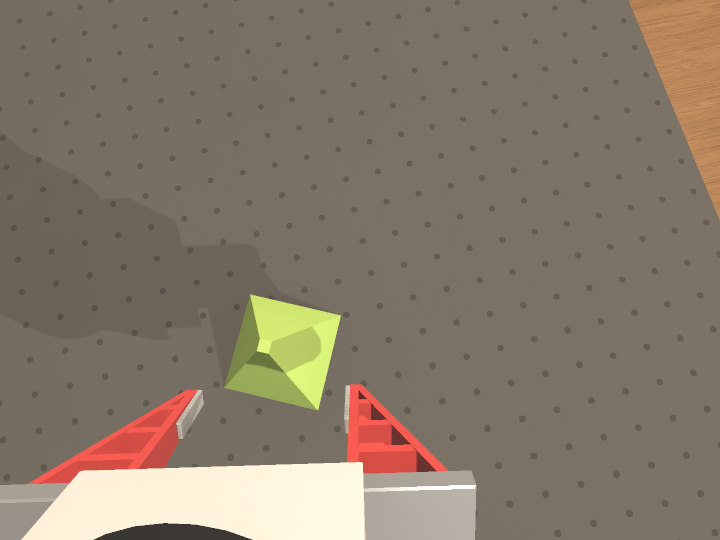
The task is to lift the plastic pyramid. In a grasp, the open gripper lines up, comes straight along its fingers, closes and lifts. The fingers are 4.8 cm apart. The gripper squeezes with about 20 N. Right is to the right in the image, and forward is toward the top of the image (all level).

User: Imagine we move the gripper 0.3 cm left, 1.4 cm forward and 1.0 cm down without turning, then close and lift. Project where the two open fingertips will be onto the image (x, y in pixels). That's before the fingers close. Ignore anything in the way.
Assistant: (204, 356) and (337, 352)

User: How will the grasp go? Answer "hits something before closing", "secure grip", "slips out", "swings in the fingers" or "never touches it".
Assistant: secure grip
